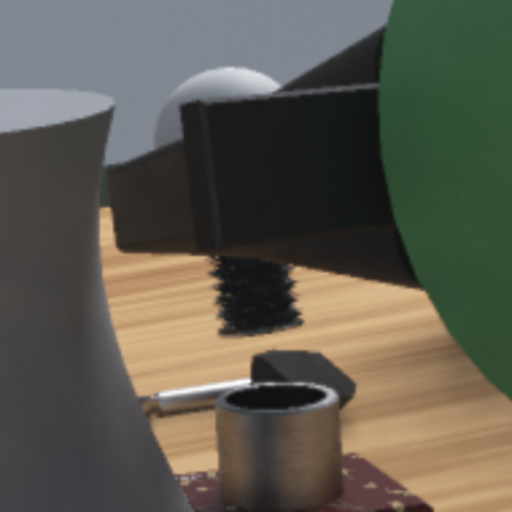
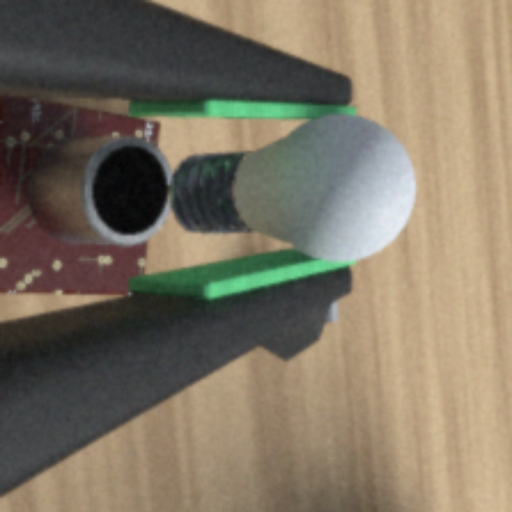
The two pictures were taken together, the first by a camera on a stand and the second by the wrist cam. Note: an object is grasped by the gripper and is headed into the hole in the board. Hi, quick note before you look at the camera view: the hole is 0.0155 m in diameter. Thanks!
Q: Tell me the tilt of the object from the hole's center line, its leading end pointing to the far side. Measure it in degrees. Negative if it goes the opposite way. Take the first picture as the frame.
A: -7.5
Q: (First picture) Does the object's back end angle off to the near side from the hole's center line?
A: no
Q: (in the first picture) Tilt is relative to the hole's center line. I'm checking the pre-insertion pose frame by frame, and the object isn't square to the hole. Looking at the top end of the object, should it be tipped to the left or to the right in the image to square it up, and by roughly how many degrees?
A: To the right, about 5.9°
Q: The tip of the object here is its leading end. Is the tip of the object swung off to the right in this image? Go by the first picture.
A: Yes.
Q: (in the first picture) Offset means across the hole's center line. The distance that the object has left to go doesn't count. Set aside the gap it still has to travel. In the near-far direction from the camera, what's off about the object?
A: It's too far from the camera.
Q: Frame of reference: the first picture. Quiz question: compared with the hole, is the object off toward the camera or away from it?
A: Away from it
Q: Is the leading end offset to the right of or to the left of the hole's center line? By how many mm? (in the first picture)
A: left, 1.7 mm
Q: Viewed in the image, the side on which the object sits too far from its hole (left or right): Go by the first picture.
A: Left
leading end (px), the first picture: [261, 331]
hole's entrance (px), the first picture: [276, 396]
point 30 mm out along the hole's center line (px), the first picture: [264, 202]
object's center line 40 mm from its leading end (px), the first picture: [218, 75]
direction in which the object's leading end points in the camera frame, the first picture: [0.16, 0.99, -0.03]
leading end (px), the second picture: [194, 194]
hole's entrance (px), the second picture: [131, 190]
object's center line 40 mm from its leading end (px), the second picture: [400, 184]
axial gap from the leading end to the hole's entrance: 9.0 mm
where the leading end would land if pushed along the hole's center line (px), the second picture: [159, 194]
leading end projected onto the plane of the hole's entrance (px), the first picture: [264, 388]
